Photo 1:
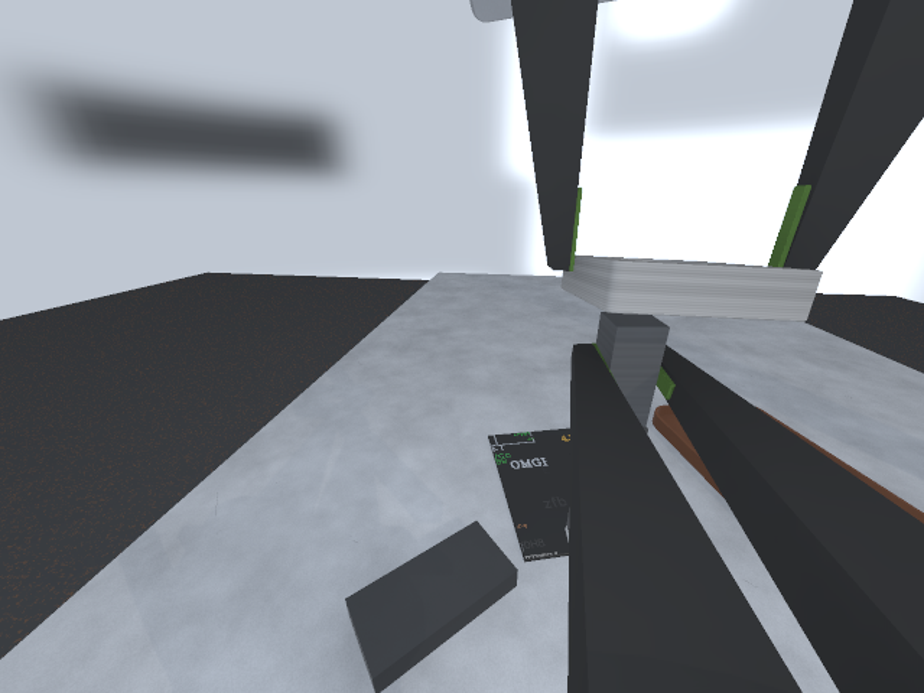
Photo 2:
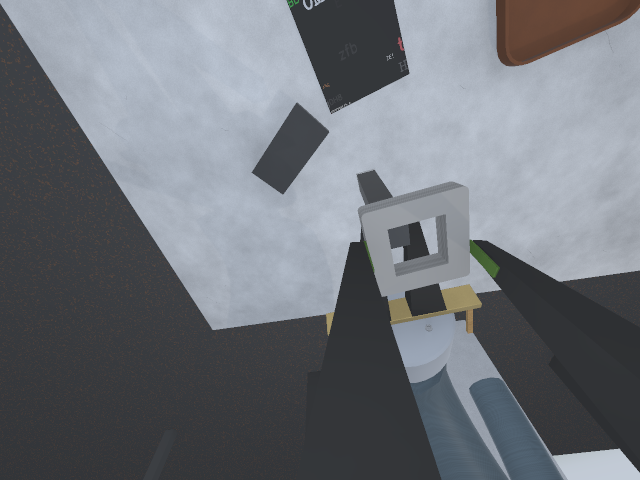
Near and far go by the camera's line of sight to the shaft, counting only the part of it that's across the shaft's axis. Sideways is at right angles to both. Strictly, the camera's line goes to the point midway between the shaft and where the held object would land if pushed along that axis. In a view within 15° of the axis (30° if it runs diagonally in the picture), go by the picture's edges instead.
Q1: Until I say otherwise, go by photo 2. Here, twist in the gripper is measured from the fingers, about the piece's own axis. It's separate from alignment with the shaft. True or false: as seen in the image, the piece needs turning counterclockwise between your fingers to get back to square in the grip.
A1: False

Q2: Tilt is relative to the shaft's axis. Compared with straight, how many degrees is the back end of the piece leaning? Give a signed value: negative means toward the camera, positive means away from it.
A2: -5°

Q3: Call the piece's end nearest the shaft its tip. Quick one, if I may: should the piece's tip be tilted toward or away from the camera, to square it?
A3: Toward

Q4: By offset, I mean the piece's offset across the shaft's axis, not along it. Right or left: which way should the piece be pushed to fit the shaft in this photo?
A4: It should be pushed to the left.

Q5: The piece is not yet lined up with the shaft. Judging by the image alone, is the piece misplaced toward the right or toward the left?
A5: Toward the right

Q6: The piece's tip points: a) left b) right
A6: a
